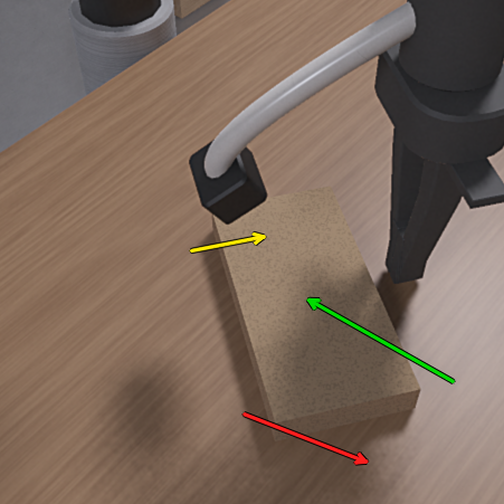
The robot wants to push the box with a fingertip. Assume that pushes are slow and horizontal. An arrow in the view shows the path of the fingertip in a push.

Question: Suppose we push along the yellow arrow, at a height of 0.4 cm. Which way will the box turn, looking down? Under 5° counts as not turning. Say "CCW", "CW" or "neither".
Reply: CW
